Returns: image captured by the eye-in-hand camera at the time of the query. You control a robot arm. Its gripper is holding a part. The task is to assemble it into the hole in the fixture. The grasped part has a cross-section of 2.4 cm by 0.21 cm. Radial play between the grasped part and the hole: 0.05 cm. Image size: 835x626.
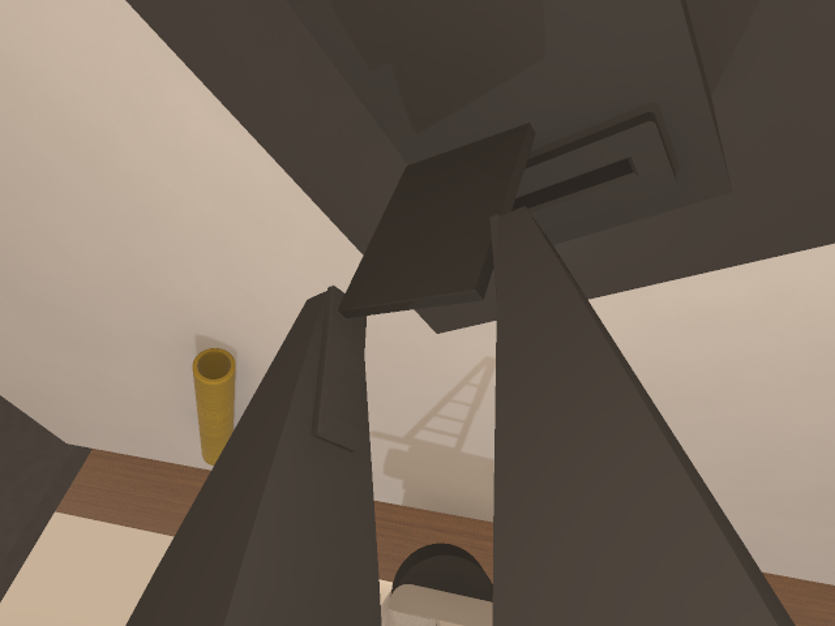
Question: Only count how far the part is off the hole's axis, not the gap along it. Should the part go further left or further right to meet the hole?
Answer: right
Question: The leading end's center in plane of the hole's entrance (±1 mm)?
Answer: No
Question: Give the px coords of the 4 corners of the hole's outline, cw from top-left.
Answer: (493, 208), (627, 160), (633, 174), (501, 219)
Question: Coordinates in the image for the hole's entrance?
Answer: (559, 192)
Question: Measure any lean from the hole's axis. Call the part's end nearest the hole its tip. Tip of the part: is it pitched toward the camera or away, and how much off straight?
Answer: Toward, 5°
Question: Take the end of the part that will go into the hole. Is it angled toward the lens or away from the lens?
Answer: Toward the lens
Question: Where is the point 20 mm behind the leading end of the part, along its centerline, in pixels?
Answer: (429, 240)
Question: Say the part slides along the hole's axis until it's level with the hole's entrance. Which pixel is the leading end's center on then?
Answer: (470, 132)
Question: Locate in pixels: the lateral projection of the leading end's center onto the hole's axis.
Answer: (558, 211)
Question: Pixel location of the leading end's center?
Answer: (466, 150)
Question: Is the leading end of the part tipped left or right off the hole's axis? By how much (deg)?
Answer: 7° right
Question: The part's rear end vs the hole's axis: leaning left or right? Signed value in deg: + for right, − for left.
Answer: -7
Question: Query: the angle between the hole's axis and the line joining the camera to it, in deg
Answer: 39
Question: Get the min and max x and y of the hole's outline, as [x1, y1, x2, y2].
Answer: [493, 160, 633, 219]
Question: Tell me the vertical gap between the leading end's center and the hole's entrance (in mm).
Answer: 5.1
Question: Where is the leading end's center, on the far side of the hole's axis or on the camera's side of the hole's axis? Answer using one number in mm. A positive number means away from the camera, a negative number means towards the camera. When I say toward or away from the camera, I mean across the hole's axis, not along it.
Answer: -10.5
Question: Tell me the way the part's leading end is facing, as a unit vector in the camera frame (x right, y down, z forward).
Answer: [0.31, -0.81, 0.50]
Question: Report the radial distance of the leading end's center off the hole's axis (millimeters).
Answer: 19.7
